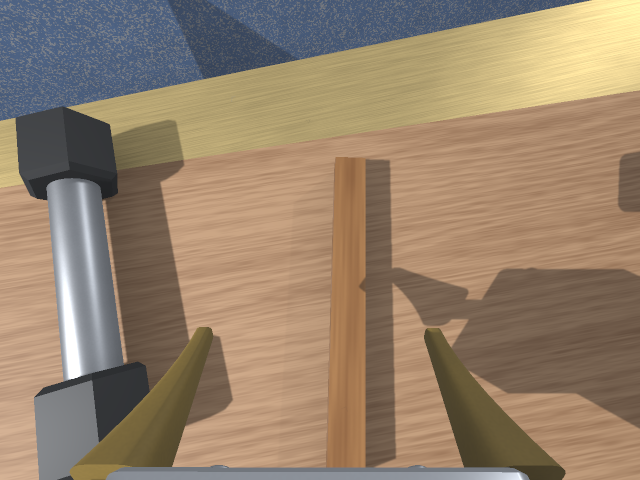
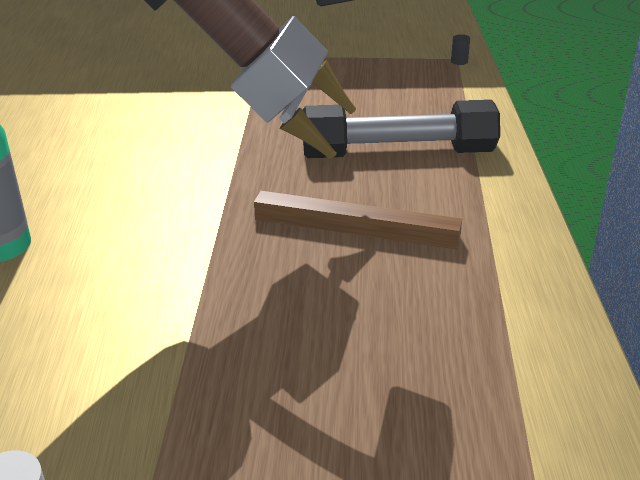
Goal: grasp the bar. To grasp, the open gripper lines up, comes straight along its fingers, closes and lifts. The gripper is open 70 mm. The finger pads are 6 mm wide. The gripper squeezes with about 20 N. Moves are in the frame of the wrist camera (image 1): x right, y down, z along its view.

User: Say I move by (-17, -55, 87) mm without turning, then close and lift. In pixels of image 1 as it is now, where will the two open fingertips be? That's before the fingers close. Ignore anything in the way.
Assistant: (232, 199) and (349, 199)

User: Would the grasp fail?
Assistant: Yes
